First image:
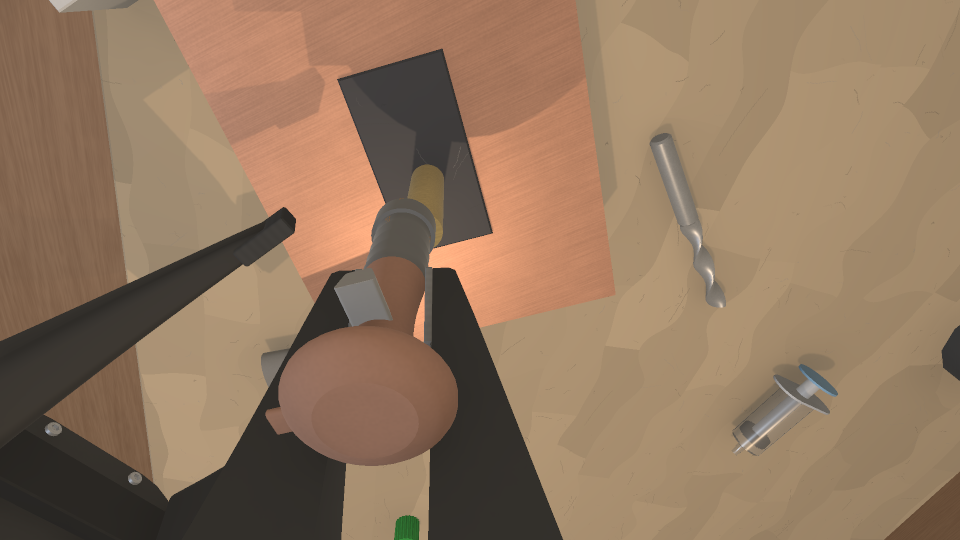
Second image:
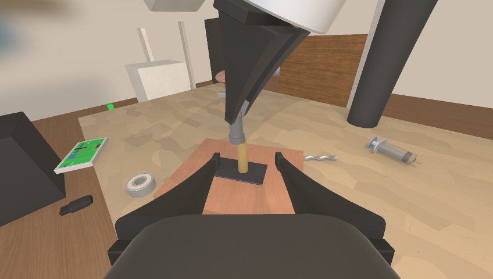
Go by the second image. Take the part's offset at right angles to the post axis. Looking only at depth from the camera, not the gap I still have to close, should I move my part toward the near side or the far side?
Toward the far side.
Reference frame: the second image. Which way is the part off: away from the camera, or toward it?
toward
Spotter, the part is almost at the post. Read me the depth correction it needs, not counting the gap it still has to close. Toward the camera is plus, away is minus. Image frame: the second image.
-2.1 mm
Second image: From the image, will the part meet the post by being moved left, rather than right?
No
